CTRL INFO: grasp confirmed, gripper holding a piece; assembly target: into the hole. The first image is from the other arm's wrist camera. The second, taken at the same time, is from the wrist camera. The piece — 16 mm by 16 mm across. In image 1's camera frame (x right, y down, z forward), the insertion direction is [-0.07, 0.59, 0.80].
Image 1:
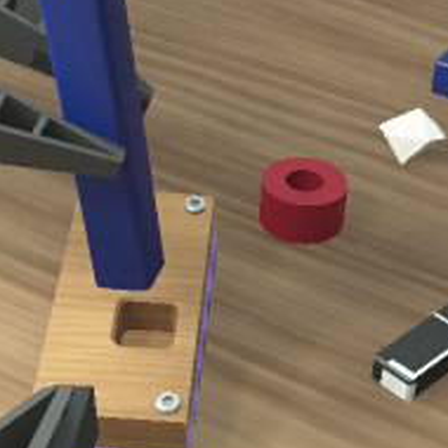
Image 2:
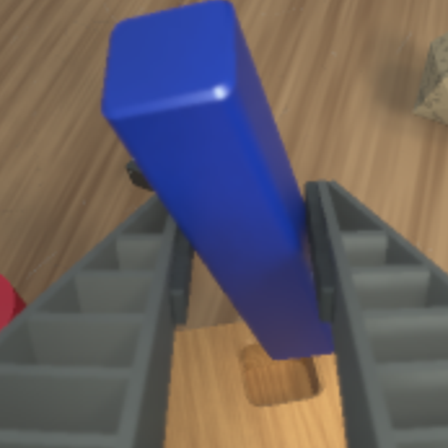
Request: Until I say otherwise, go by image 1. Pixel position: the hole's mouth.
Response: (146, 322)
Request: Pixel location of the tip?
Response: (131, 275)
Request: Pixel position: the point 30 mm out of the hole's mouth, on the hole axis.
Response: (142, 252)
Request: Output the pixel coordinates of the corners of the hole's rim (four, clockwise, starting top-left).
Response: (120, 297), (179, 302), (173, 347), (112, 343)
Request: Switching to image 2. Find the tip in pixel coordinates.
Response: (302, 324)
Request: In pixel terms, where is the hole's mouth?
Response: (280, 367)
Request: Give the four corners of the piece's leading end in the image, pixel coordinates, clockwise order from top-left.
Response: (268, 298), (332, 289), (337, 350), (271, 359)
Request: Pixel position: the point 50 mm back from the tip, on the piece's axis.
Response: (246, 212)
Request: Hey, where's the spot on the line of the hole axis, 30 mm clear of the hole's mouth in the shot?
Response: (283, 301)
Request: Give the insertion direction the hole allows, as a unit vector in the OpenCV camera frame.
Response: [0.01, 0.68, 0.74]
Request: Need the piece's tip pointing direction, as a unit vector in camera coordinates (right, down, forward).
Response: [0.23, 0.52, 0.82]
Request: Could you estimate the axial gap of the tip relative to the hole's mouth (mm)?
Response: 24.2 mm
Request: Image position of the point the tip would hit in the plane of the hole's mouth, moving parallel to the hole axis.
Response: (297, 375)
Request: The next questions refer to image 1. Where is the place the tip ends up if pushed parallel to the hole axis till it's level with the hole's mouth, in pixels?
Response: (135, 331)
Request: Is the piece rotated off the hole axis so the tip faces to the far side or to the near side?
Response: Near side
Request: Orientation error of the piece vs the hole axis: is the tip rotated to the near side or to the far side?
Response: Near side
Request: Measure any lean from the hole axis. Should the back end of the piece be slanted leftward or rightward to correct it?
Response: It should be slanted rightward.
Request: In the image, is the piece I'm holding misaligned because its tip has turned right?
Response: Yes
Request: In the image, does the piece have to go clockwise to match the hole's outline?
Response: No.
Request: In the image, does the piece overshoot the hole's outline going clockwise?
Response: Yes.
